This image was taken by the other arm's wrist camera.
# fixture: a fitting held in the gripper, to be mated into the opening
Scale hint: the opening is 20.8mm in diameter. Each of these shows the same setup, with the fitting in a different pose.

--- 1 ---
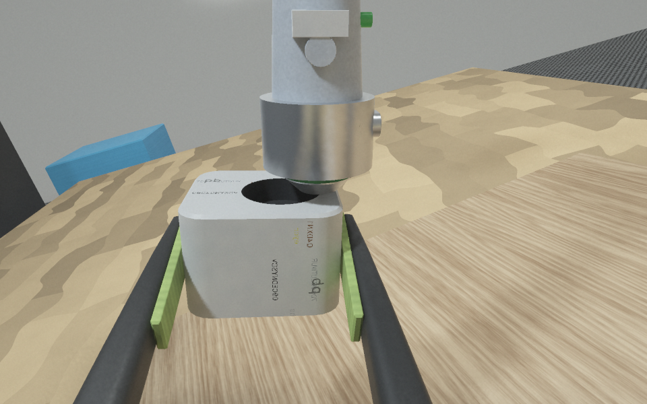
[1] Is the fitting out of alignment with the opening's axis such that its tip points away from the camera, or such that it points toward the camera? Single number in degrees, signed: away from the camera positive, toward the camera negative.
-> 0

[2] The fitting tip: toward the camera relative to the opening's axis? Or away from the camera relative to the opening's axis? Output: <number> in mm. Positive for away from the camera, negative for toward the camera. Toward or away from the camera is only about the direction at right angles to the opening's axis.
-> 0.2

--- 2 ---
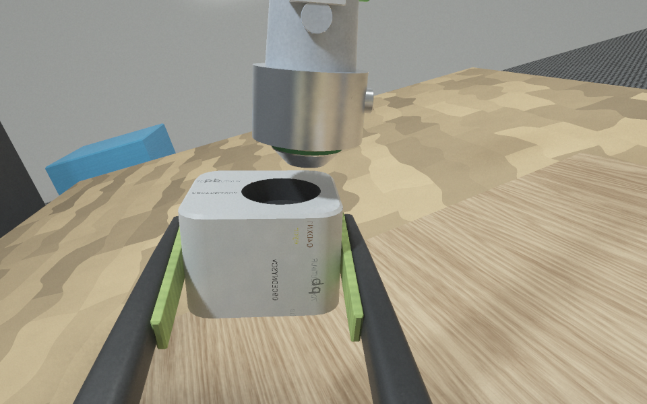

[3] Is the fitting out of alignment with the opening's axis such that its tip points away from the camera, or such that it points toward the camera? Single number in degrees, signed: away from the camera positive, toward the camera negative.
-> -1

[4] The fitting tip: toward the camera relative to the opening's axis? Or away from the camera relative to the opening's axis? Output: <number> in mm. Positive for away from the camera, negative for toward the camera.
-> 1.6

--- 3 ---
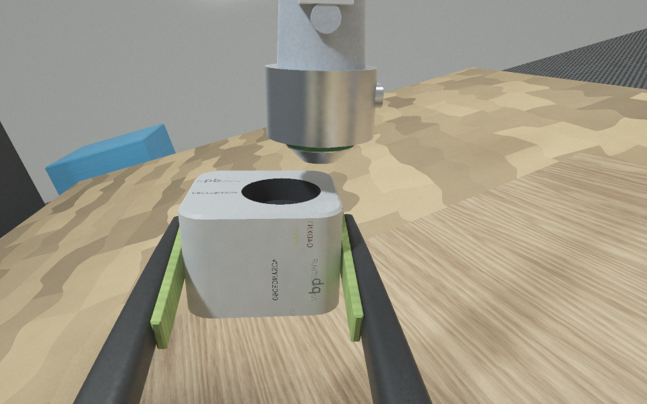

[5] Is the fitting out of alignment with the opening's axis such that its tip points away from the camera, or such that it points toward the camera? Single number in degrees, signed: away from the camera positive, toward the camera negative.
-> 0

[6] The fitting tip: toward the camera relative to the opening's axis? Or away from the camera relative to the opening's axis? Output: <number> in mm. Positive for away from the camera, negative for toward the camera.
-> 5.2

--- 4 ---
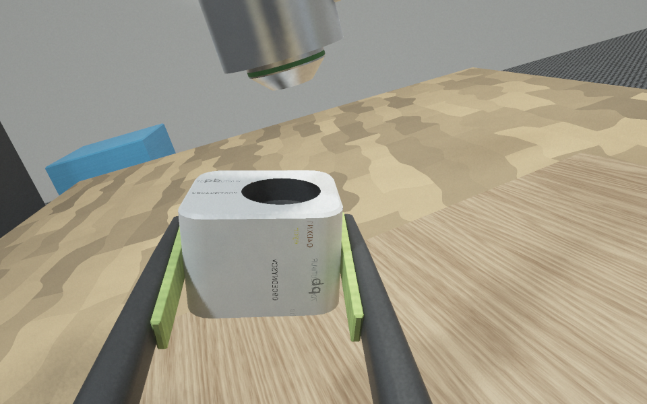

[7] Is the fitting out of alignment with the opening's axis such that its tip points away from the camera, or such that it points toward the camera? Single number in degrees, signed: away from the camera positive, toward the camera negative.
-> 1

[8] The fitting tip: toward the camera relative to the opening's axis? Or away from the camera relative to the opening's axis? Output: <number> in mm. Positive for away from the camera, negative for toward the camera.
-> -4.4

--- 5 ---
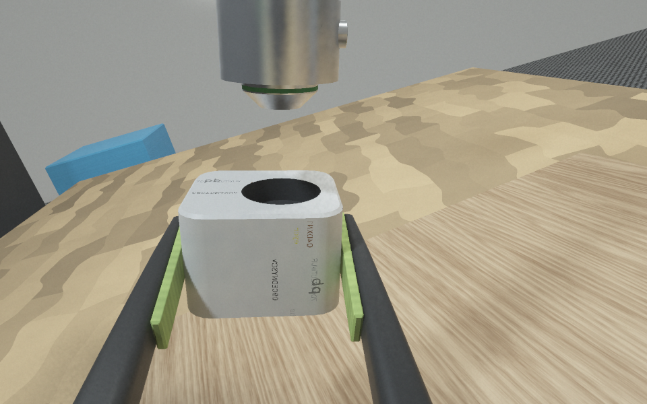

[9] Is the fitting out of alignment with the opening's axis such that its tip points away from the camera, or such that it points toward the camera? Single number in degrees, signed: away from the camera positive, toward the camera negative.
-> 0

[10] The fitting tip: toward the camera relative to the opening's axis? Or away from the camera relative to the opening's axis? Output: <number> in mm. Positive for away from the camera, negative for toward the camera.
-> 0.0

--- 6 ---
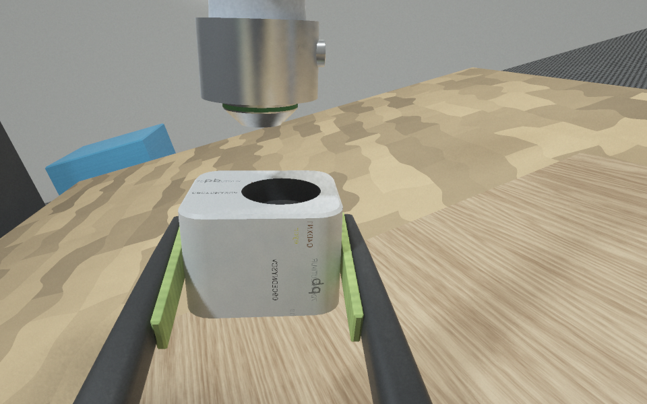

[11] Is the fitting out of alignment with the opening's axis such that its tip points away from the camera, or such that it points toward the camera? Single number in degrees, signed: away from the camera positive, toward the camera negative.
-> 0

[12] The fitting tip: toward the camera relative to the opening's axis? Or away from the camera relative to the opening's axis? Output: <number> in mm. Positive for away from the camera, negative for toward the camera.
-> 0.7

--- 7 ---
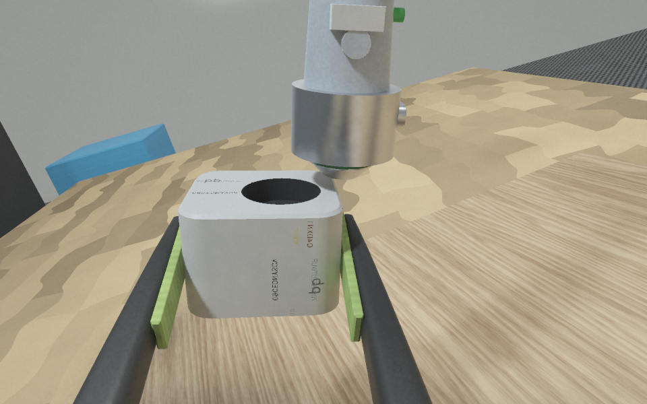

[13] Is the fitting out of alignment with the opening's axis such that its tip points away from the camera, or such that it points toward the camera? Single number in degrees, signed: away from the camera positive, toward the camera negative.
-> 2

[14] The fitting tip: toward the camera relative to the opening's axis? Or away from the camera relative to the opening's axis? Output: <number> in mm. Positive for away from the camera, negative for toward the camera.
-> 7.7

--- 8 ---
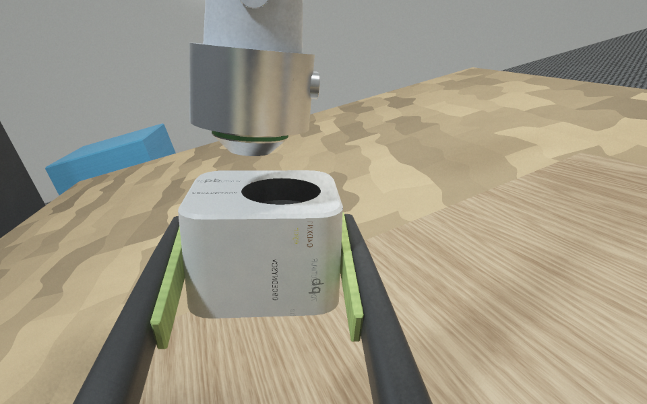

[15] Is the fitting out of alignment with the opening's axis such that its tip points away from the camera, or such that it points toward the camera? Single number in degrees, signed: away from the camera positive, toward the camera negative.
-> -2

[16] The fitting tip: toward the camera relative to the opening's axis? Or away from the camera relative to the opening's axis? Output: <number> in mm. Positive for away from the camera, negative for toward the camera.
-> -3.2
